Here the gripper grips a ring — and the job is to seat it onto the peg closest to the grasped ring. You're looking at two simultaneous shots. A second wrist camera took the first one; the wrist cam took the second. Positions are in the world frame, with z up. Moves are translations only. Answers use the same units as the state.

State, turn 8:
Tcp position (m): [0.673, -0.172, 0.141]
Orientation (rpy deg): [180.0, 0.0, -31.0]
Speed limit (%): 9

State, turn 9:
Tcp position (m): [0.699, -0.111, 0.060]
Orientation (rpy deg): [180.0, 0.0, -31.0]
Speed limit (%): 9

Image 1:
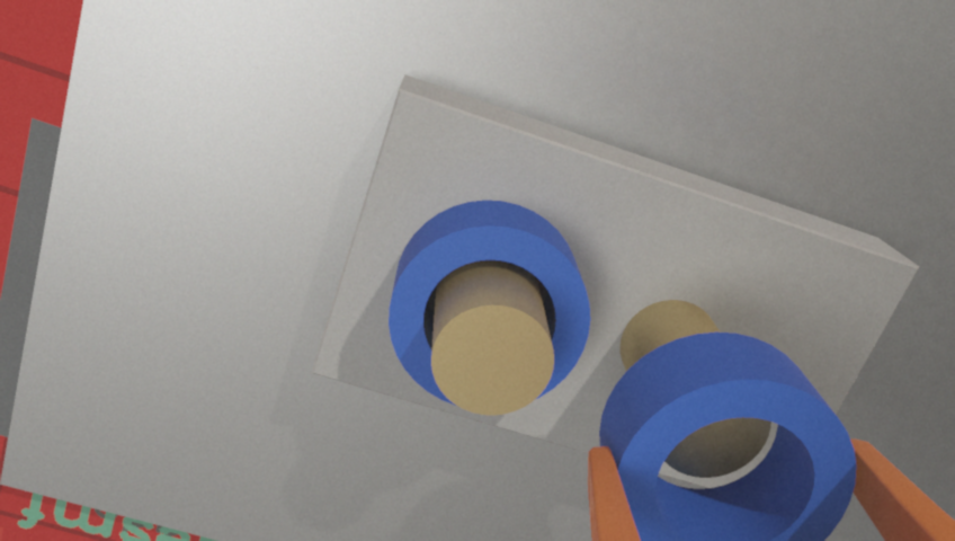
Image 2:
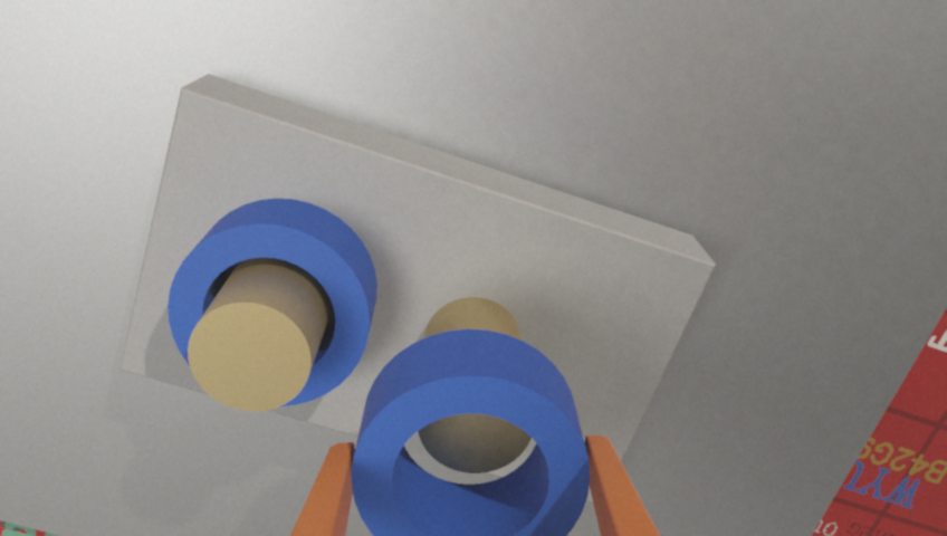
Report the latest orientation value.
[180.0, 0.0, -31.0]
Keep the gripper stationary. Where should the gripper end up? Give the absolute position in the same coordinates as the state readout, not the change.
[0.699, -0.111, 0.060]
